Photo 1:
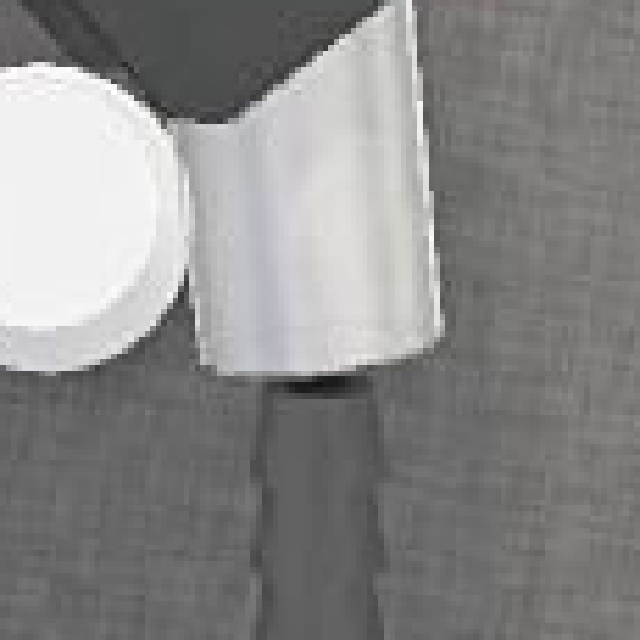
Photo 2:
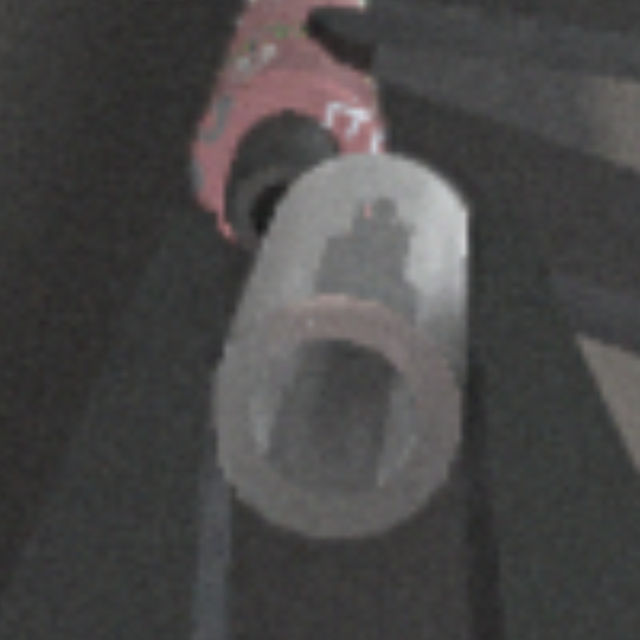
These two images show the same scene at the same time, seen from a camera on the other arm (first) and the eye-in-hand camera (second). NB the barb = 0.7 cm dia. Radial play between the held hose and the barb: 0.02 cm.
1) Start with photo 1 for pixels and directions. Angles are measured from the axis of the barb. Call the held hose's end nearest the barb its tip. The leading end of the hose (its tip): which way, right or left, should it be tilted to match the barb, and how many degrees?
Left, 6°

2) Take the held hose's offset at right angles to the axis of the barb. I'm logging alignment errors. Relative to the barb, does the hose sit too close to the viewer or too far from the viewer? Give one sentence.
It sits too close to the viewer.

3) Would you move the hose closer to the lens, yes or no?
No

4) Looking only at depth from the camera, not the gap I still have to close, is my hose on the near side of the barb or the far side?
It's on the near side.
